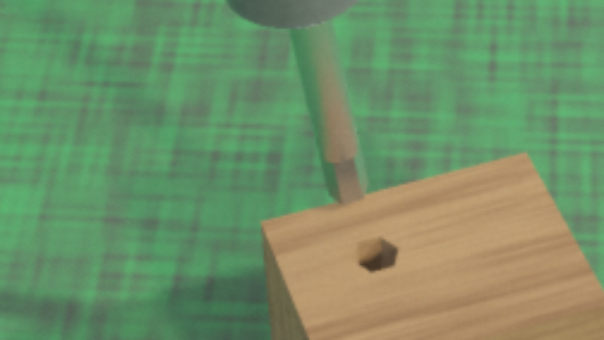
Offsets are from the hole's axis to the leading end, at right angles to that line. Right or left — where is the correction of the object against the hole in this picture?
Right
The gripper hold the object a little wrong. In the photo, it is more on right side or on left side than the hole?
Left side
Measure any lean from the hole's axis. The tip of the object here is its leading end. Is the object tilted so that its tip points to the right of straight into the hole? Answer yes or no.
yes
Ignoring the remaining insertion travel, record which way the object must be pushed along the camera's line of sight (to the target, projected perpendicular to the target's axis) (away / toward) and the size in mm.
Toward, 11.8 mm
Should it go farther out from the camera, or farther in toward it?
Farther in toward the camera, 11.8 mm.
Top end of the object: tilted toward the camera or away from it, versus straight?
Toward
